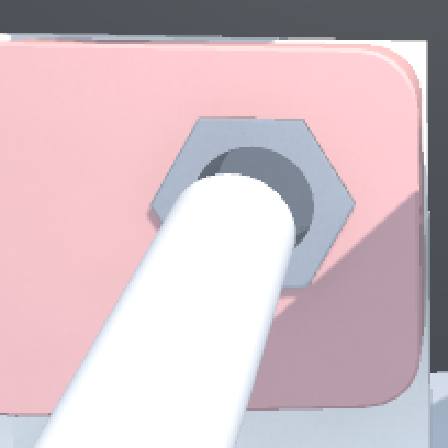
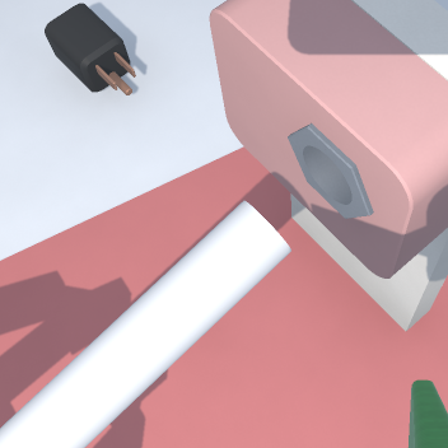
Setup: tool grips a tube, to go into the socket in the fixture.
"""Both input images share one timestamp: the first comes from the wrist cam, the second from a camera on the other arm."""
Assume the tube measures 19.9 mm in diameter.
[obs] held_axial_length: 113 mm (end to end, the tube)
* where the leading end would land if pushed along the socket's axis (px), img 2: (327, 177)
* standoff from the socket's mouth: 23.5 mm
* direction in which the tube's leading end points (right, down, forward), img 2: [0.72, -0.69, 0.09]
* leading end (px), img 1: (232, 232)
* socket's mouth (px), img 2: (327, 175)
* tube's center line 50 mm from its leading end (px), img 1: (172, 372)
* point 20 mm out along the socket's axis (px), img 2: (276, 216)
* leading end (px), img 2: (267, 225)
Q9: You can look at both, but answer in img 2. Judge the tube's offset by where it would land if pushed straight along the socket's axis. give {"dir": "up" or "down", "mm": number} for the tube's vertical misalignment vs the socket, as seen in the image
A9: {"dir": "down", "mm": 0.6}
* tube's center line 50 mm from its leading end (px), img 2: (138, 347)
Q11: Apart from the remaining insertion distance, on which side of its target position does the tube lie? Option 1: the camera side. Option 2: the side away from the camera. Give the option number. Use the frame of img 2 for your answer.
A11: 2
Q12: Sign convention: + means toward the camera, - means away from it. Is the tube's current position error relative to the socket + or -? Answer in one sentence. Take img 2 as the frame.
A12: The error is -.
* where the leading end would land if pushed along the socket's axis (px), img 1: (255, 209)
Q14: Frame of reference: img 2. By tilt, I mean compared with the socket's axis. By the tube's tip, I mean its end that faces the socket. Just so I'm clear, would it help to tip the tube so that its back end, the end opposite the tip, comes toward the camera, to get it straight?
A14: Yes
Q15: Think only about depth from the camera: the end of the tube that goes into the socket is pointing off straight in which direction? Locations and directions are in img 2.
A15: Toward the camera
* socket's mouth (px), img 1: (253, 205)
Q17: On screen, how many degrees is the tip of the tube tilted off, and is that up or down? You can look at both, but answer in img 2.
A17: 5°, up
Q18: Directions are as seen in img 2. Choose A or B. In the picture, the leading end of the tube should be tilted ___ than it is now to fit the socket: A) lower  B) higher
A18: A
